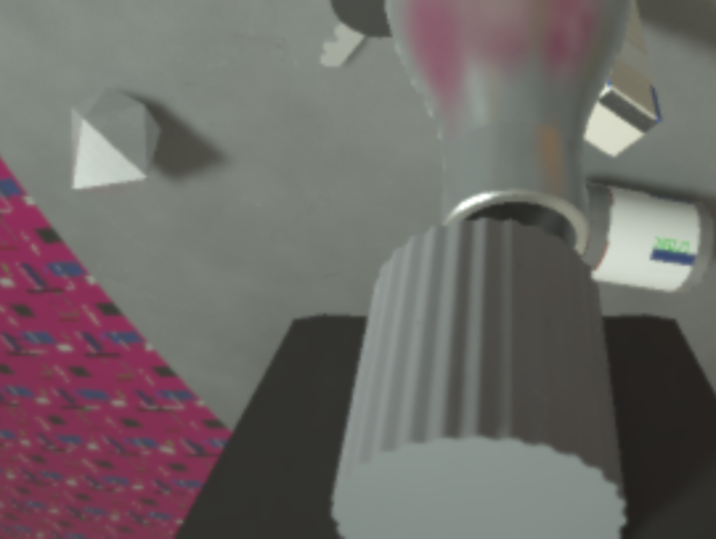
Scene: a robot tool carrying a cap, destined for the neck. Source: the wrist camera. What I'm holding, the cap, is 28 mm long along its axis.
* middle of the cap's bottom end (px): x=486, y=304
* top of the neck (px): x=515, y=241
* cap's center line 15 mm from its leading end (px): x=482, y=411
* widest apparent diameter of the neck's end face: 150 px
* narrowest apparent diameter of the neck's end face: 92 px
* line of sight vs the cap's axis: 41 degrees
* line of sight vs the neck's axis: 50 degrees
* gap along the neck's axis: 10 mm
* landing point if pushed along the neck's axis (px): x=487, y=228
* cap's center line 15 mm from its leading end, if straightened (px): x=485, y=433
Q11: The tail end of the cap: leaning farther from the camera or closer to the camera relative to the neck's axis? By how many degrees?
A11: 13 degrees closer
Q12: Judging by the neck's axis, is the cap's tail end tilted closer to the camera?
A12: yes
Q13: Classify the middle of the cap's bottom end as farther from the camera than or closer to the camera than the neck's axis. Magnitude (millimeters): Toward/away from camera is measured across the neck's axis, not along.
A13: 2 mm closer
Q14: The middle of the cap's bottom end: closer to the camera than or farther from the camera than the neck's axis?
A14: closer
